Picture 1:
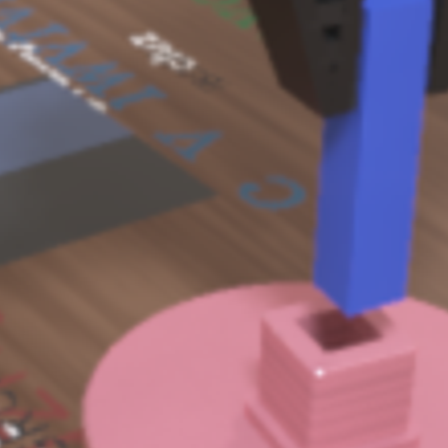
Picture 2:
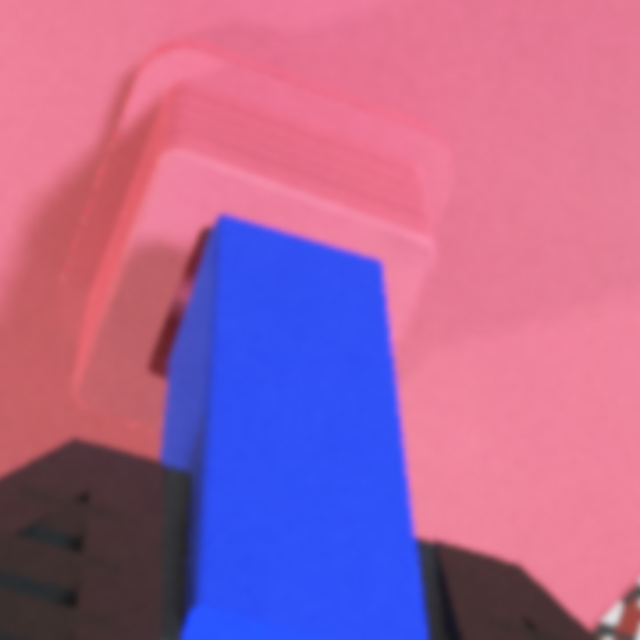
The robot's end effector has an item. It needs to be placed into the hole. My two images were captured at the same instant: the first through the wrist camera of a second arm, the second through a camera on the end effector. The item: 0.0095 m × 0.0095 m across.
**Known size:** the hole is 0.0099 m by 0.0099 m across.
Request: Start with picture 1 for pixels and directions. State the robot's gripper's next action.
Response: Roll the item 3° clockwise, as seen from its rear end. Shift the item 2.4 mm left and 3.4 mm away from the camera. Then guide it straight in.
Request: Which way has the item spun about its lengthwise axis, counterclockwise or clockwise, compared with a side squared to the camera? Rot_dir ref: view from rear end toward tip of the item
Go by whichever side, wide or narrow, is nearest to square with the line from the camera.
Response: counterclockwise
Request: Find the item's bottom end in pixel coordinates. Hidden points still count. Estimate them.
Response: (358, 291)
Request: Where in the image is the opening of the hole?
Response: (338, 328)
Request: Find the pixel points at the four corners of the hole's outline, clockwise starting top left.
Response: (292, 318), (352, 304), (385, 338), (325, 354)
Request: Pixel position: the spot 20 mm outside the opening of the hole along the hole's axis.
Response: (348, 208)
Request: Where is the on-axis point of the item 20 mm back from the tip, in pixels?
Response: (368, 165)
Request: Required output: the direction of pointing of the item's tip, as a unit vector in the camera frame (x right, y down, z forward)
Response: [-0.03, 0.76, 0.65]
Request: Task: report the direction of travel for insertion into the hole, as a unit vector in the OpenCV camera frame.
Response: [-0.04, 0.76, 0.65]
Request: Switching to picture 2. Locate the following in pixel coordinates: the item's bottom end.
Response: (275, 314)
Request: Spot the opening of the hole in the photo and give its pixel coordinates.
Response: (252, 326)
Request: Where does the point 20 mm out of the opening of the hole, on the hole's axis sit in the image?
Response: (251, 466)
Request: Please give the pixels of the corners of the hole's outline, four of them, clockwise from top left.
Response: (202, 222), (362, 279), (301, 426), (144, 372)
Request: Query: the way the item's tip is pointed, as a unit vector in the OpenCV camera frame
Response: [0.00, -0.32, 0.95]
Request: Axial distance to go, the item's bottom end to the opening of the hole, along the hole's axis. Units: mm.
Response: 8.7 mm
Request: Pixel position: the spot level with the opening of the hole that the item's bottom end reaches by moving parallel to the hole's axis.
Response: (274, 261)
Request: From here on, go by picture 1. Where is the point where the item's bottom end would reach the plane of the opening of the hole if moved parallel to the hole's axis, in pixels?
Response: (354, 343)
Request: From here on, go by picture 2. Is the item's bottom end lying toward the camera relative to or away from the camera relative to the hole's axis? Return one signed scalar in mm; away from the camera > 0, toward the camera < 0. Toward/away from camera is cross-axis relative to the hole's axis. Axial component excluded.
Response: -4.0
